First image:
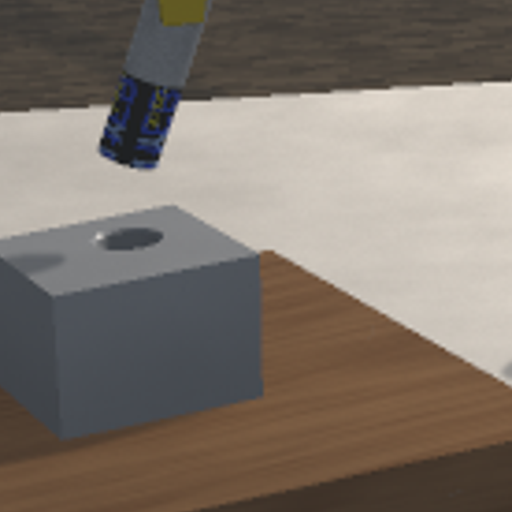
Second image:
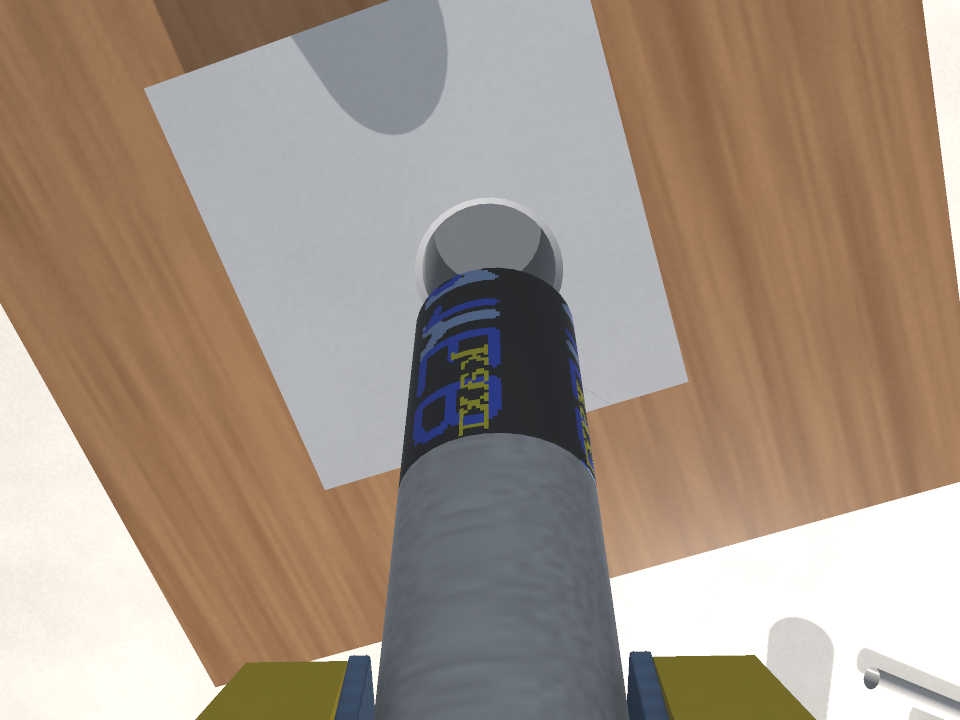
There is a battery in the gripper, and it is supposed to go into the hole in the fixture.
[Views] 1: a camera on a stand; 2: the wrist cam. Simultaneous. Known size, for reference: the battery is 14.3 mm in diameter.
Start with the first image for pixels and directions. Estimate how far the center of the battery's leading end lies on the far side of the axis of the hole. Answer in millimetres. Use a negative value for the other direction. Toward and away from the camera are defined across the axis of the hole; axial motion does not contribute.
0.4
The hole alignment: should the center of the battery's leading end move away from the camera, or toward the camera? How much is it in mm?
Toward, 0.4 mm
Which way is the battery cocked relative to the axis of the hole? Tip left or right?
Left
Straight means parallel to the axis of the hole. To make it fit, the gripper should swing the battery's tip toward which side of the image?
Right
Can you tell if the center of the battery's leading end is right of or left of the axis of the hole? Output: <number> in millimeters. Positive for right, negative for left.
0.7
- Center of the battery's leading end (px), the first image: x=126, y=159
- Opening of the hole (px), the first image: x=127, y=238
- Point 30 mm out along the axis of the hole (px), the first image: x=121, y=113
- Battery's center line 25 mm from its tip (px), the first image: x=160, y=54
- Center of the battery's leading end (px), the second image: x=494, y=330
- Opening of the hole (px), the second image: x=489, y=272
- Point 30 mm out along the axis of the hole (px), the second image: x=493, y=366
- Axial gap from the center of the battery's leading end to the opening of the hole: 18.9 mm
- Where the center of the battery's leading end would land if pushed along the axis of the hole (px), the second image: x=491, y=278
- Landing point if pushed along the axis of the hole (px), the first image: x=130, y=238
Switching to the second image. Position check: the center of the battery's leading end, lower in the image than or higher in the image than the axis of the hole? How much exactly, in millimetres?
Lower, 0.7 mm
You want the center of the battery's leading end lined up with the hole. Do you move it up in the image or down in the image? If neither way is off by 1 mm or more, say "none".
none
